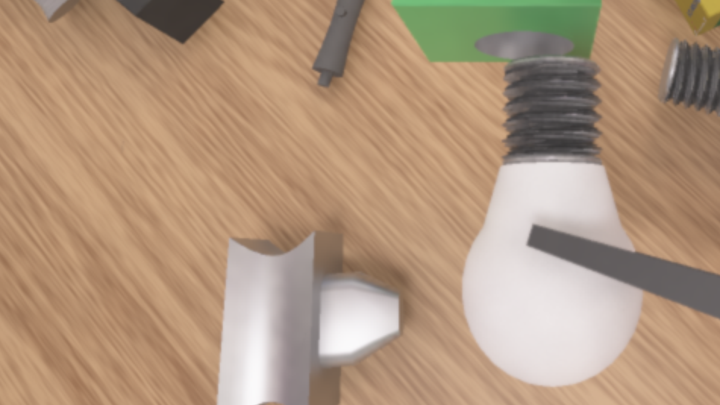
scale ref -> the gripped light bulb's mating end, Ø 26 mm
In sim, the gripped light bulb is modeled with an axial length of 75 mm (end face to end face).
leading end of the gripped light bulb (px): (552, 66)
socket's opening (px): (524, 46)
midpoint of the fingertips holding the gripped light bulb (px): (534, 233)
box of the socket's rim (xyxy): [474, 31, 573, 59]
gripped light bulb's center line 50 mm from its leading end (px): (552, 268)
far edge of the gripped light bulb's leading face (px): (551, 75)
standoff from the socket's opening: 6 mm
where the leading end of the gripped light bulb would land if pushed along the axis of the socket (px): (552, 43)
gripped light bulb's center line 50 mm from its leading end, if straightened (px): (552, 269)
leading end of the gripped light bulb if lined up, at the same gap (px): (524, 69)
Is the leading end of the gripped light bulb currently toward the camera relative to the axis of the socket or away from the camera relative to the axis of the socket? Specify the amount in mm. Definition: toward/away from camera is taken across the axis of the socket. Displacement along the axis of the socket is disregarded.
toward, 3 mm
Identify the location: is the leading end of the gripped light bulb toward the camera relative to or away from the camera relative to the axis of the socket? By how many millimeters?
toward, 3 mm
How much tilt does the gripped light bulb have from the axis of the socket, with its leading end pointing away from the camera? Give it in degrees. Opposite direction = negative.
-1
